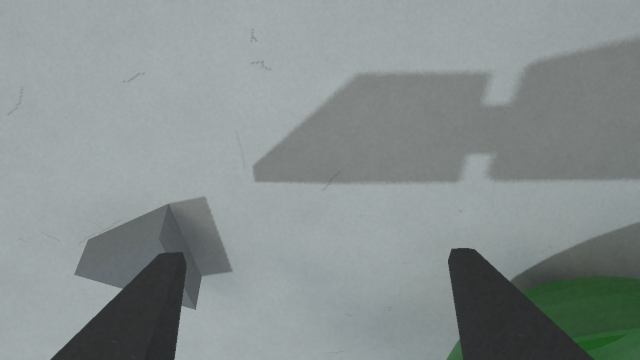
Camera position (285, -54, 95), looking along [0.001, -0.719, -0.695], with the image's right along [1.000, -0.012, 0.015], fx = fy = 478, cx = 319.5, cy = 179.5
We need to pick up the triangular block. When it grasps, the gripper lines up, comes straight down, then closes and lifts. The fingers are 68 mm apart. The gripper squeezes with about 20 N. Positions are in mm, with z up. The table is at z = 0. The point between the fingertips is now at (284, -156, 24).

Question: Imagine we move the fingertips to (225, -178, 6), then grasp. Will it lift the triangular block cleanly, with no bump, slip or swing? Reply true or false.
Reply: true

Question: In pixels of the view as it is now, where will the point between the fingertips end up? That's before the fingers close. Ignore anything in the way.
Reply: (129, 252)

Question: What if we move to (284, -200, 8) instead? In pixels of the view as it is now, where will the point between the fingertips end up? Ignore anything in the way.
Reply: (318, 290)

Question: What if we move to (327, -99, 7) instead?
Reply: (532, 10)
